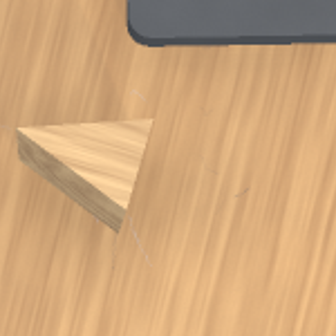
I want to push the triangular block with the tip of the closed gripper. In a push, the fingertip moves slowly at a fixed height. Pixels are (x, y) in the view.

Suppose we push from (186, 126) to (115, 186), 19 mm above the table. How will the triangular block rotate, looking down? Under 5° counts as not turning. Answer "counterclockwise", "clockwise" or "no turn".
clockwise
